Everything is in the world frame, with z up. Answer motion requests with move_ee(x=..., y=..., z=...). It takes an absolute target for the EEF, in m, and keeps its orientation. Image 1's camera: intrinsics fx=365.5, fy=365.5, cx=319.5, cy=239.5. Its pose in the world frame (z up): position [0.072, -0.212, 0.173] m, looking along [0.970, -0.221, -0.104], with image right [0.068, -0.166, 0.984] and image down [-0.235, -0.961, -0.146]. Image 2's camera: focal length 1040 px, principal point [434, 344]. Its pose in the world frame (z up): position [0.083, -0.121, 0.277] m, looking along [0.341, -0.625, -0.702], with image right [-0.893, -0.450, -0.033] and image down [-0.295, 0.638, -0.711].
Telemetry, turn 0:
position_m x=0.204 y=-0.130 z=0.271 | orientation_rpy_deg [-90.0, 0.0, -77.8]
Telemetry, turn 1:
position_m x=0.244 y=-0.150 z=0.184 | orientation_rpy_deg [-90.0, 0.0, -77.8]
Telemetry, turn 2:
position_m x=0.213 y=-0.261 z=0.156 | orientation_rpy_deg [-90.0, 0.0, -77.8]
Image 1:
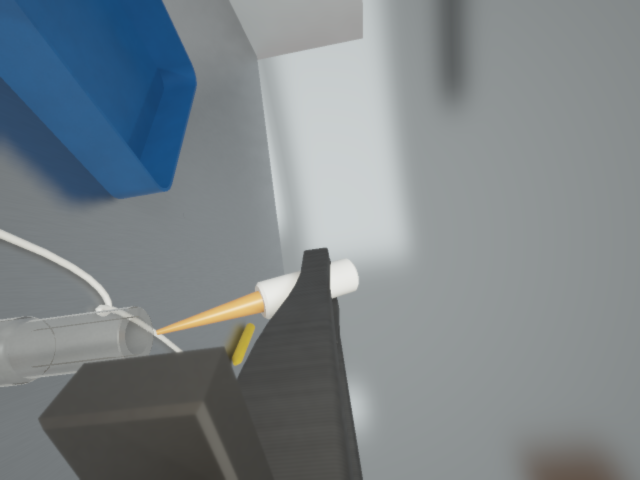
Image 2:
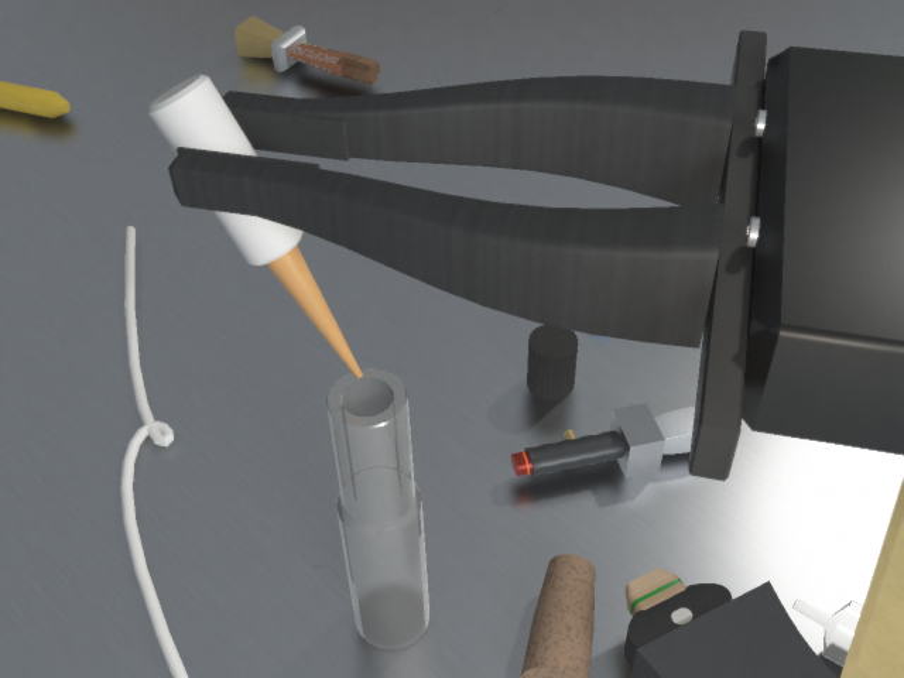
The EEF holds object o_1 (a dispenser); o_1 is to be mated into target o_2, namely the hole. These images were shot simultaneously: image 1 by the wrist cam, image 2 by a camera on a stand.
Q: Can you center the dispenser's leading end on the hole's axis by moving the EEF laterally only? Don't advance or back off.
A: move_ee(x=0.211, y=-0.260, z=0.156)

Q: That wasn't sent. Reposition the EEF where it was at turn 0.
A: move_ee(x=0.204, y=-0.130, z=0.271)

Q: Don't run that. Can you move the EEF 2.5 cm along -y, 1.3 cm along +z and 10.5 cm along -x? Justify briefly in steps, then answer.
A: Now at x=0.213 y=-0.261 z=0.156
Move by x=-0.105 y=-0.025 z=0.013
x: 0.213 - 0.105 = 0.108
y: -0.261 - 0.025 = -0.286
z: 0.156 + 0.013 = 0.169
=> move_ee(x=0.108, y=-0.286, z=0.169)

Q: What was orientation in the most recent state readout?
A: [-90.0, 0.0, -77.8]
